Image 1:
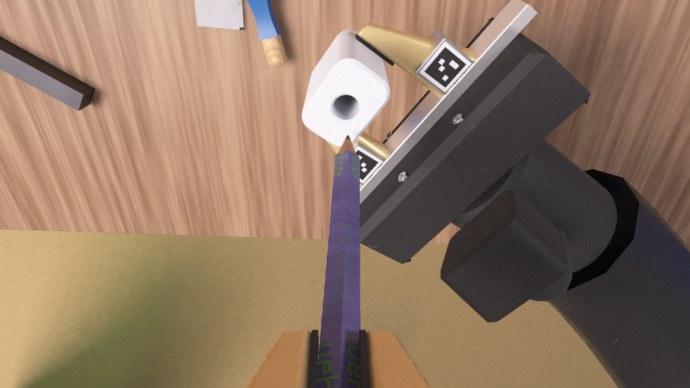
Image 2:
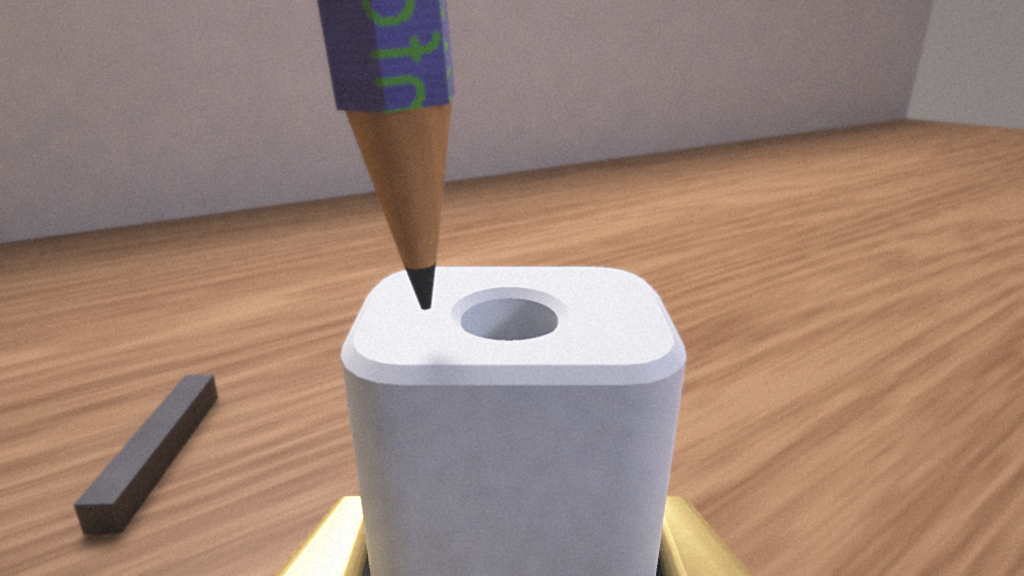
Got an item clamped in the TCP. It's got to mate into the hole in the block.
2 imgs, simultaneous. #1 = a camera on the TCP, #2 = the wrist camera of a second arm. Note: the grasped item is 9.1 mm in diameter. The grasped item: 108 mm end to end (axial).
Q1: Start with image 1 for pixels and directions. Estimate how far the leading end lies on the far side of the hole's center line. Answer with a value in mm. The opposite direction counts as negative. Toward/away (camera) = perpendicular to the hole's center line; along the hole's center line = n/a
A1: 9.2

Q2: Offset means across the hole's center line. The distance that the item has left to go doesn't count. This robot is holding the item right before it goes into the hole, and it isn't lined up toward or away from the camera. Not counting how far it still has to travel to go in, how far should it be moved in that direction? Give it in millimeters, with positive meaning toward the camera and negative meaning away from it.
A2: +9.2 mm

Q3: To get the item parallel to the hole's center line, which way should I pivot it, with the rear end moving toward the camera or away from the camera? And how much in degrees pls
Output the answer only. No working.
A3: Toward, 3 degrees

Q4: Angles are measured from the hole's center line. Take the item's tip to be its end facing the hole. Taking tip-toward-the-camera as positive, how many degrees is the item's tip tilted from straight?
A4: 3 degrees

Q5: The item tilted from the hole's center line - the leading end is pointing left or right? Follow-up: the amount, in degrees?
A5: Right, 1 degree

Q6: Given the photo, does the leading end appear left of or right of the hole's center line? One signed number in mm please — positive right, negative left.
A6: 0.7

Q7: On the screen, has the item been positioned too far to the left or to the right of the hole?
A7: It has been positioned too far to the right.
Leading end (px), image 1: [347, 136]
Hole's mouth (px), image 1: [346, 108]
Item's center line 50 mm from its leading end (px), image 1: [344, 229]
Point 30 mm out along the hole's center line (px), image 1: [345, 147]
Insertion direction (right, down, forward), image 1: [0.01, -0.56, 0.83]
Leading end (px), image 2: [426, 307]
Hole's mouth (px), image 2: [509, 311]
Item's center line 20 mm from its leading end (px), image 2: [392, 55]
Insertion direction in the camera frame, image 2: [0.00, 0.91, 0.42]
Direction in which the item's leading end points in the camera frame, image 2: [0.06, 0.90, 0.44]
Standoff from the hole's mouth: 3.4 mm
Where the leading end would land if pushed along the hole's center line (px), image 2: [428, 342]
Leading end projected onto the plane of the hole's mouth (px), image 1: [347, 132]
